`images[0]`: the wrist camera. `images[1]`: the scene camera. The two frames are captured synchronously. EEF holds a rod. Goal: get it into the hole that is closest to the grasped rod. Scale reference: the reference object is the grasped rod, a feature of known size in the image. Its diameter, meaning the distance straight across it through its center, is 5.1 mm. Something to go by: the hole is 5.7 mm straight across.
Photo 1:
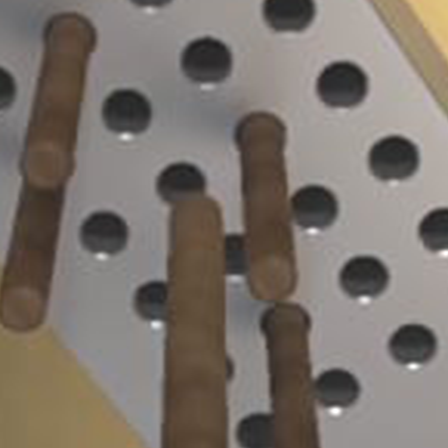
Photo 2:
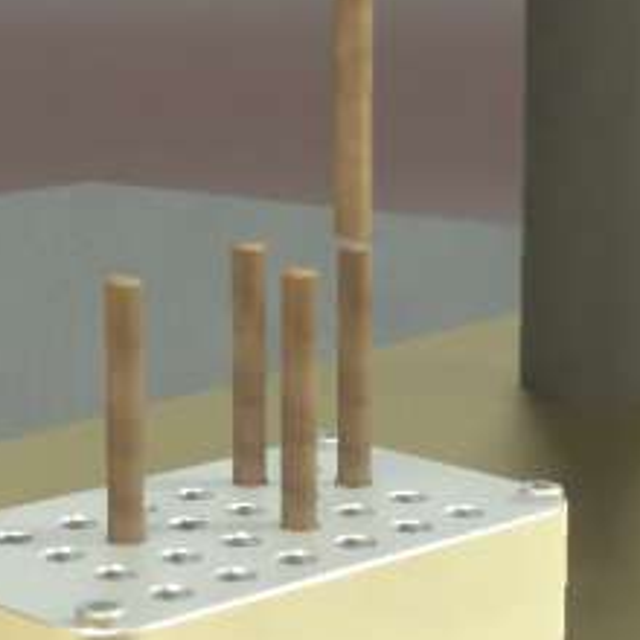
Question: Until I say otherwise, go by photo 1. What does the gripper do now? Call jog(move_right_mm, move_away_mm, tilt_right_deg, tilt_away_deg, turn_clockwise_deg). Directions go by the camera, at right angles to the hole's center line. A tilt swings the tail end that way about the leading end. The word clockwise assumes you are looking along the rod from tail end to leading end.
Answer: jog(1.1, -0.3, 0, 0, 0)
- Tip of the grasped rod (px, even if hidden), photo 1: (196, 214)
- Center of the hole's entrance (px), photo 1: (206, 62)
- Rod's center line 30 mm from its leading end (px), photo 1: (195, 379)
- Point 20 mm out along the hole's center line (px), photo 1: (207, 130)
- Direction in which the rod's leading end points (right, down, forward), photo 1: [0.01, -0.40, 0.92]
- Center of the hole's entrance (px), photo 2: (354, 511)
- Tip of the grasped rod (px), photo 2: (352, 237)
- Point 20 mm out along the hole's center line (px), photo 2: (355, 374)
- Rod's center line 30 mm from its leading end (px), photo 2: (353, 22)
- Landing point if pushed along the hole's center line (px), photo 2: (350, 508)
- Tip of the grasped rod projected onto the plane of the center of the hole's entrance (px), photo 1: (196, 64)
